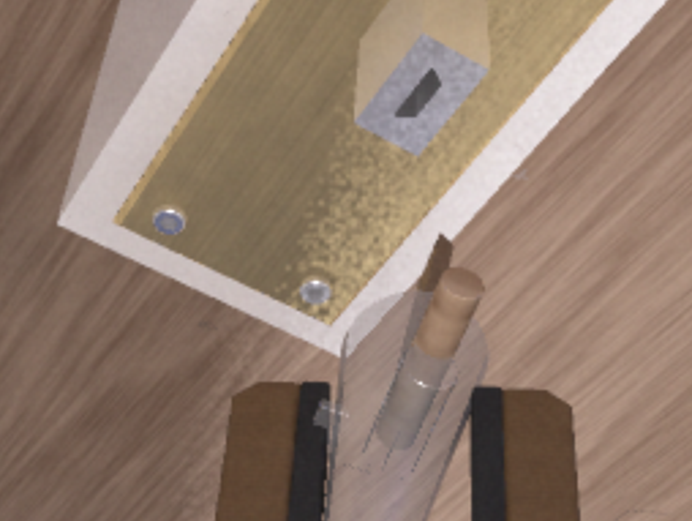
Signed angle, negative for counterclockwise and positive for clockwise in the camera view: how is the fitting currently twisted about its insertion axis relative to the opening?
-17°
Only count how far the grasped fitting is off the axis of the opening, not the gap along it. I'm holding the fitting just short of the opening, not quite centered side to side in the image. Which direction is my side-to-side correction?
Leftward.
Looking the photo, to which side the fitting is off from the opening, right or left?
Right
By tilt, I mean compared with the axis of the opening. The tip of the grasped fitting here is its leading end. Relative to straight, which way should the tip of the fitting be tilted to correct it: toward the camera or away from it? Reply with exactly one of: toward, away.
toward
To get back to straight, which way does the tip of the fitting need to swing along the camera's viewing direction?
Toward the camera
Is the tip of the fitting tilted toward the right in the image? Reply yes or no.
yes
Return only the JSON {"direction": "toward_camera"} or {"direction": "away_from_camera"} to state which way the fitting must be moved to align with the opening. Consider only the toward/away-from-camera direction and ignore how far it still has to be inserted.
{"direction": "toward_camera"}
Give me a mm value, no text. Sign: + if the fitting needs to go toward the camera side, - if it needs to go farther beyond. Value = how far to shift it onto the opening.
4.7
